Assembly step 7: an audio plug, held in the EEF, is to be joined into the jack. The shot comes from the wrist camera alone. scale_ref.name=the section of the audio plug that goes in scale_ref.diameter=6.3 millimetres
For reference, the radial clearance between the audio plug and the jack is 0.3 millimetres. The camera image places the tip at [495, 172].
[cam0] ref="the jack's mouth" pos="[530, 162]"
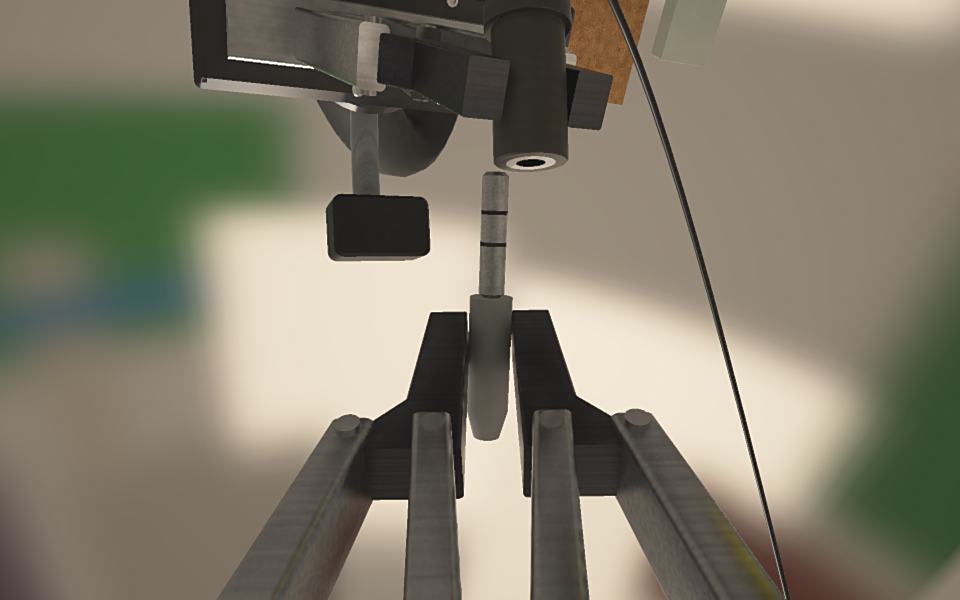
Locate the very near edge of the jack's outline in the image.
[531, 158]
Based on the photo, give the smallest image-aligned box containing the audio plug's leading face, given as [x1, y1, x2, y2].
[486, 171, 505, 172]
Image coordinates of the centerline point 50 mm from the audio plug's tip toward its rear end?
[488, 375]
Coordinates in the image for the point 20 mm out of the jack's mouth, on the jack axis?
[533, 249]
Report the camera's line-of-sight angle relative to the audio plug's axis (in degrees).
87°
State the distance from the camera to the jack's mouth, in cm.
13.5 cm
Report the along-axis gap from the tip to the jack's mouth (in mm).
1 mm
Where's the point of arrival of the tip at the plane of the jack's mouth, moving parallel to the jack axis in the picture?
[495, 167]
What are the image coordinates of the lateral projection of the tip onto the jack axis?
[530, 167]
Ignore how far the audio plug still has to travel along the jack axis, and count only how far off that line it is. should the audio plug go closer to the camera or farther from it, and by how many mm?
closer to the camera, 3 mm
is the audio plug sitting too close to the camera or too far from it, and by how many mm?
too far from the camera, 3 mm
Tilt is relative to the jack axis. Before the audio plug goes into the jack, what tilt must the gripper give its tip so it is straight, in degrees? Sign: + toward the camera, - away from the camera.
-11°
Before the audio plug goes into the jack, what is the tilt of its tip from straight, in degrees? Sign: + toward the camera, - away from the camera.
+11°
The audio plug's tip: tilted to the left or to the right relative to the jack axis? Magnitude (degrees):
right, 4°
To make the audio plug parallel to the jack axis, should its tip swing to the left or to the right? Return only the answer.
left
